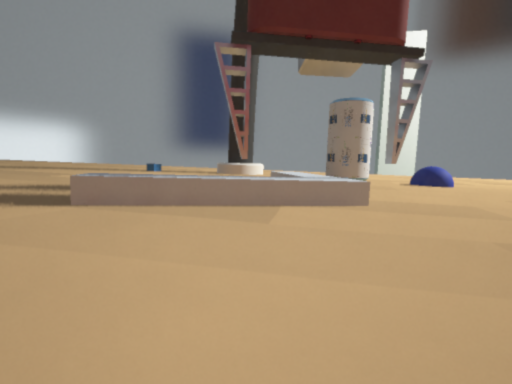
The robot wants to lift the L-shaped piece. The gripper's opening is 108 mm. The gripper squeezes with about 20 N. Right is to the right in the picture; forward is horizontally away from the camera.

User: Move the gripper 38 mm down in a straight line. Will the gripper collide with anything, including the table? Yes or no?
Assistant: Yes
